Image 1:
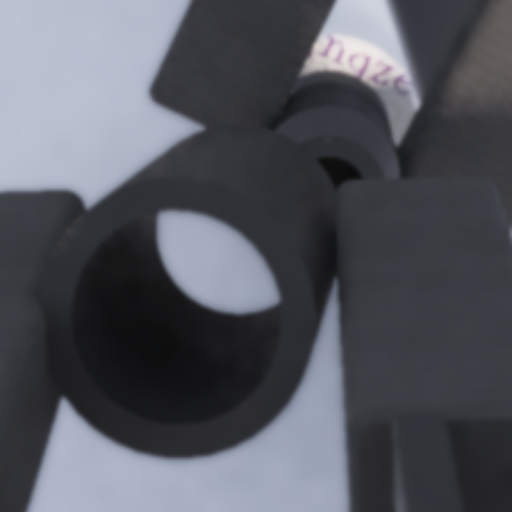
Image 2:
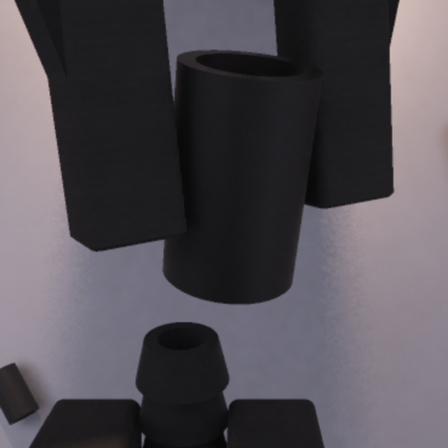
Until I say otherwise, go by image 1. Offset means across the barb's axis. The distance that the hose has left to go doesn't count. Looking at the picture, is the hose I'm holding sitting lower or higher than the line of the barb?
lower
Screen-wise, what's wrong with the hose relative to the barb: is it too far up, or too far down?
It's too far down on the screen.
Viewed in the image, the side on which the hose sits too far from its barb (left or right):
Left
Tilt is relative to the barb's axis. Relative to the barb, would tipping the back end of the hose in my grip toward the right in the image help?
Yes
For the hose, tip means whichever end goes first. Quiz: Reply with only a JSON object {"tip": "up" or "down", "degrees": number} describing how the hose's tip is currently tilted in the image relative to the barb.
{"tip": "down", "degrees": 4.8}
